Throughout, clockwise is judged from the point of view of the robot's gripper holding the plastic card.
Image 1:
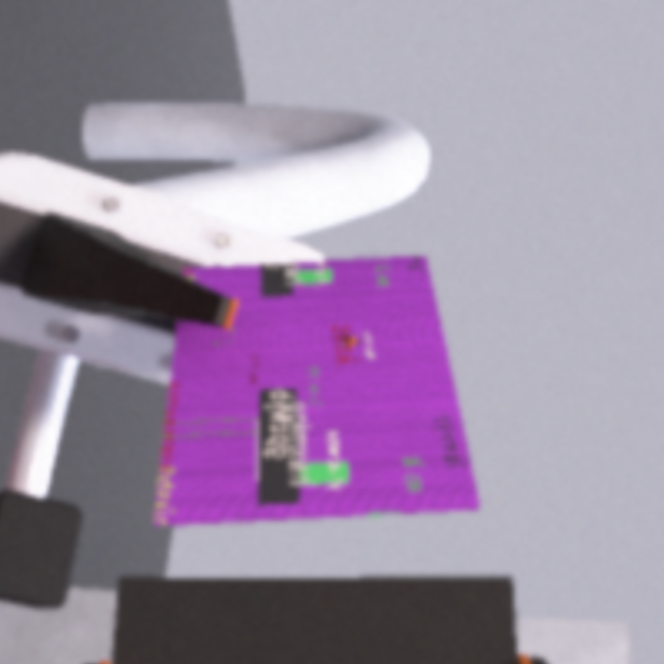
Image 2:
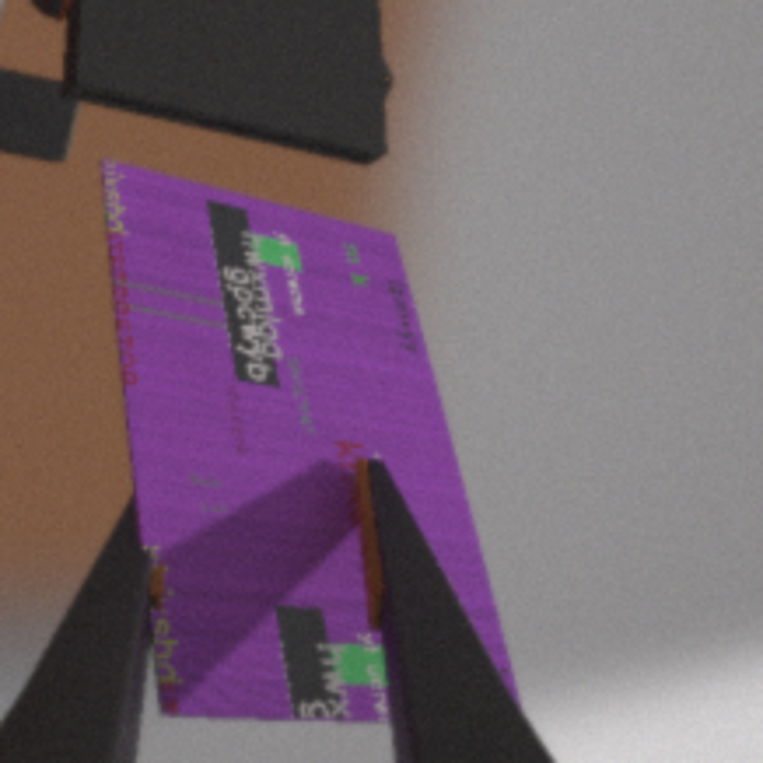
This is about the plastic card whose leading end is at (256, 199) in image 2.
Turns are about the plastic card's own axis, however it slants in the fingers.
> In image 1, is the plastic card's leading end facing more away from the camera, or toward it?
Toward
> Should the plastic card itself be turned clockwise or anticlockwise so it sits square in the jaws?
Anticlockwise
